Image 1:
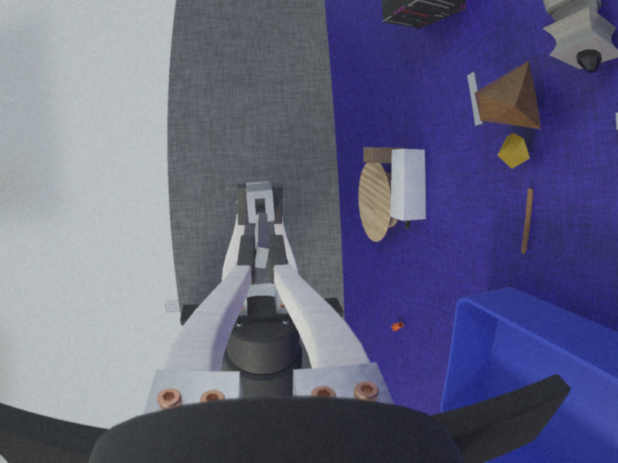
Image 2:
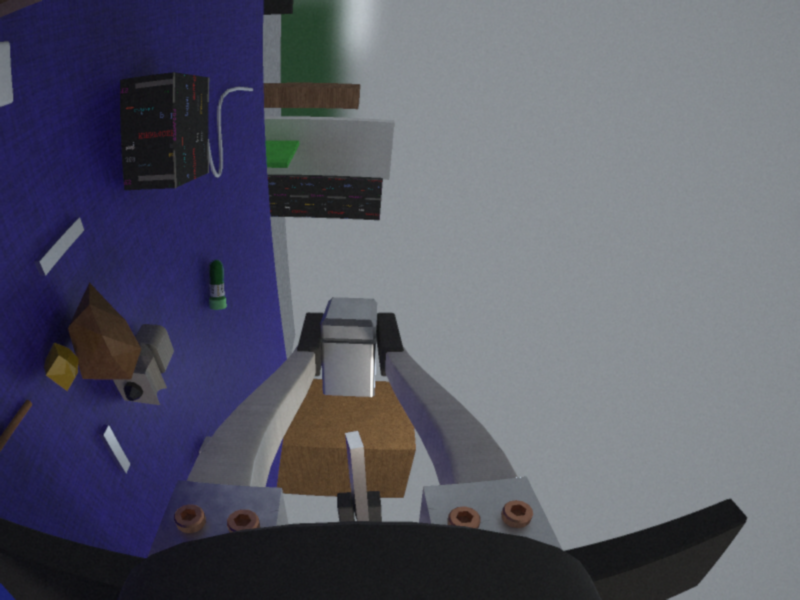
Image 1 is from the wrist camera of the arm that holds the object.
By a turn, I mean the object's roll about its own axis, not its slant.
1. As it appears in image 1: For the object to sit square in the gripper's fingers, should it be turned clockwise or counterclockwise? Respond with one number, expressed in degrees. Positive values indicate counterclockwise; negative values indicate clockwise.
12

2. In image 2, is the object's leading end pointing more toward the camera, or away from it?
toward

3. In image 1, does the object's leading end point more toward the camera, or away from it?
away
